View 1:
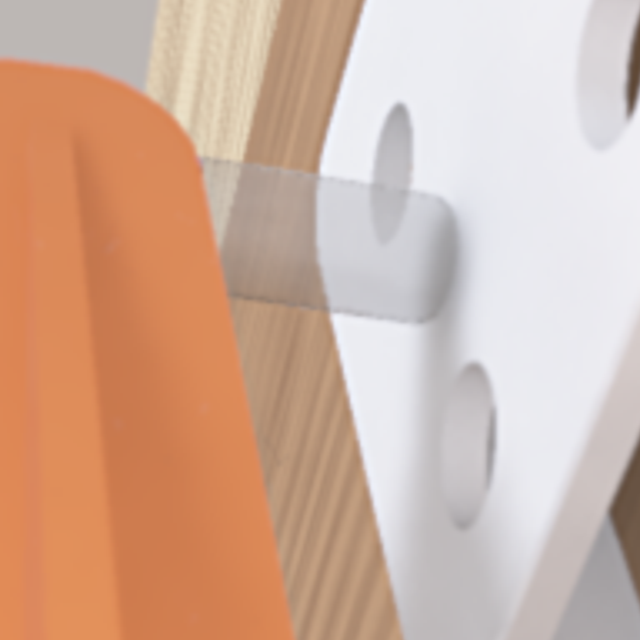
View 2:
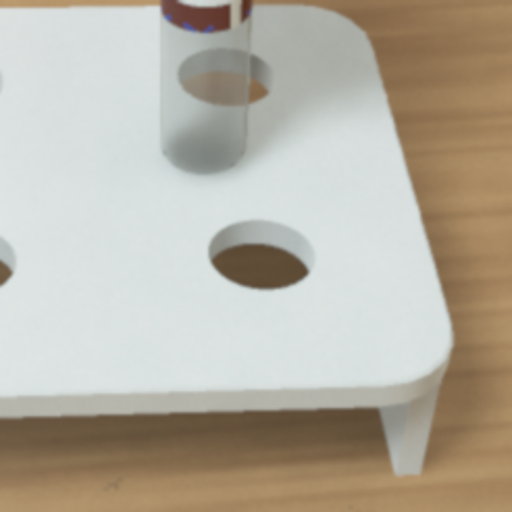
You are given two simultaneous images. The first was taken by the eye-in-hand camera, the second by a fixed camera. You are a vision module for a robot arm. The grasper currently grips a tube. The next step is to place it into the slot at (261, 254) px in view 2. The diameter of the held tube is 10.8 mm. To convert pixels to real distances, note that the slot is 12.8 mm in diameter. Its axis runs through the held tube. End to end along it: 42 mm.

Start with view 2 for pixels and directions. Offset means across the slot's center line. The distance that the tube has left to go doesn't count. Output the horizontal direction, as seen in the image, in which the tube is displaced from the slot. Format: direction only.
left
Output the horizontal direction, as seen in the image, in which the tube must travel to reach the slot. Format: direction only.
right
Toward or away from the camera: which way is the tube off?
Away from the camera
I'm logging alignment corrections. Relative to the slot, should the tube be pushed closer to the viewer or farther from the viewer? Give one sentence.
It should be pushed closer to the viewer.
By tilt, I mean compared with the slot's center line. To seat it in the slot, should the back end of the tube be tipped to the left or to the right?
right
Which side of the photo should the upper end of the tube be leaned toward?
The right.
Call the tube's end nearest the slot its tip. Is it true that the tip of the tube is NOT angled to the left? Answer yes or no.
yes
